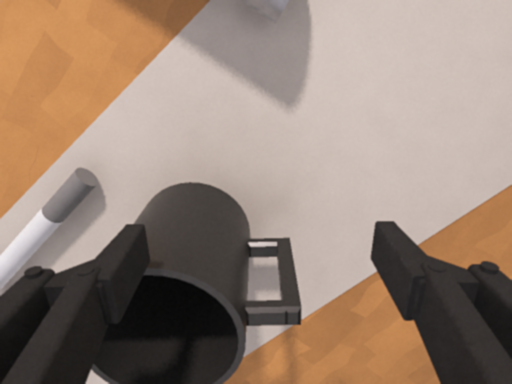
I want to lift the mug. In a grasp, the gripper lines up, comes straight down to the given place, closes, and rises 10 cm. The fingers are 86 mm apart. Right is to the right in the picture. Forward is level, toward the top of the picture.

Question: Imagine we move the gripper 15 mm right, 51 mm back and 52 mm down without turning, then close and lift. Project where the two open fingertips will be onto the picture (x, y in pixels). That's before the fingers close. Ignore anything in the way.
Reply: (211, 271) and (359, 270)

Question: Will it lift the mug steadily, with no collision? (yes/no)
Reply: yes

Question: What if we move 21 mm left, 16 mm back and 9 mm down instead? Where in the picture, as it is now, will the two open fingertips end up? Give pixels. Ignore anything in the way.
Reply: (110, 263) and (312, 260)

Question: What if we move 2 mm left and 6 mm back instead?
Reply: (144, 256) and (364, 254)
